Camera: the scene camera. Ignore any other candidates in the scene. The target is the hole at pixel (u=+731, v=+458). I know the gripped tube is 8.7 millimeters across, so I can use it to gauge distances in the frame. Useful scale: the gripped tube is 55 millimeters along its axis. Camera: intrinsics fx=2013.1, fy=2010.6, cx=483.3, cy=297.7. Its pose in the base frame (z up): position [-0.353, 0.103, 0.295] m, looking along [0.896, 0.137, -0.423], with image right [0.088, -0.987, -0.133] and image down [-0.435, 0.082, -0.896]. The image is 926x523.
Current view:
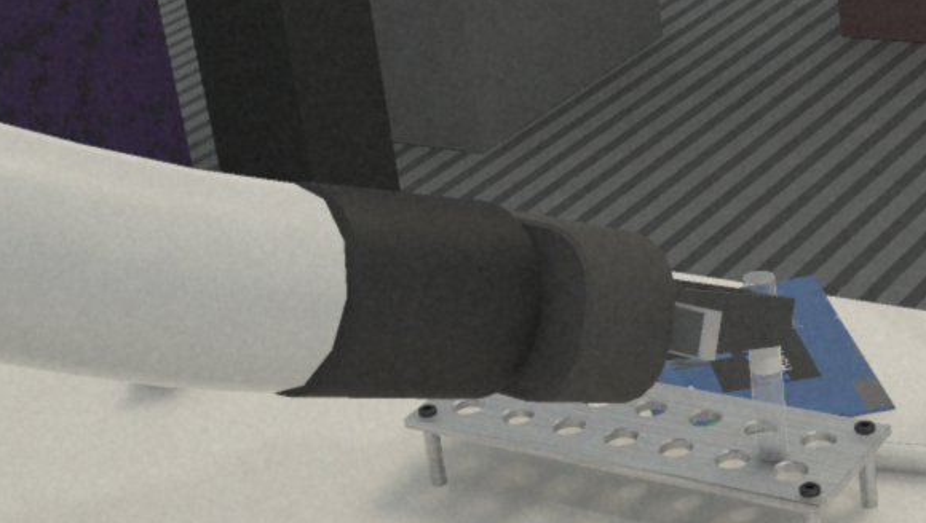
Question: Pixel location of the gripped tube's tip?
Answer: (772, 453)

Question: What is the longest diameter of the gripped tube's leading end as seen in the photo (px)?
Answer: 28

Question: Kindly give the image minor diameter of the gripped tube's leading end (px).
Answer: 14

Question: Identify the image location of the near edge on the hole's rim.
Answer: (732, 467)

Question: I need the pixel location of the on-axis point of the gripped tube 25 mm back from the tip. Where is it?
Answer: (766, 375)

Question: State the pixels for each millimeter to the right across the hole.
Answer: 3.6

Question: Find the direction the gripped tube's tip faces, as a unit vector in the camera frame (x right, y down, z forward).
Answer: [0.13, 0.90, 0.42]

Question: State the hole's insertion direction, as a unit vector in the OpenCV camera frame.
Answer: [0.13, 0.90, 0.42]

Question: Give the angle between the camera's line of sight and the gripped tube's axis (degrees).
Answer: 59.7

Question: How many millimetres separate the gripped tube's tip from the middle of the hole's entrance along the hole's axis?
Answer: 0.2 mm

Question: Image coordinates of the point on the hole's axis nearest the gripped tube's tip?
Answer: (731, 458)

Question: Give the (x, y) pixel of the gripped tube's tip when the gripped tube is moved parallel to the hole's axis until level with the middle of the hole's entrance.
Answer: (772, 454)

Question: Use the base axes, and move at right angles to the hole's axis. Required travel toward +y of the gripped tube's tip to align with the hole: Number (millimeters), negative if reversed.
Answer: 11.5

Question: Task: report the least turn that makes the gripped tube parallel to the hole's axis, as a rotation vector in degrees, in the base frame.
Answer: [0, 0, 0]

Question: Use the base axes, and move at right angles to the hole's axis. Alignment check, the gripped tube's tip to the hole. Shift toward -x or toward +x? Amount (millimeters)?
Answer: 0.8 mm -x

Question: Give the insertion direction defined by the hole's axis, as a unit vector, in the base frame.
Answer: [0.00, 0.00, -1.00]

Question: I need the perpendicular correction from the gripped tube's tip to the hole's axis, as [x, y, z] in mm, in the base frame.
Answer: [-0.8, 11.5, 0.0]

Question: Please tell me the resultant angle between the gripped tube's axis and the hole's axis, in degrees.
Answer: 0.2
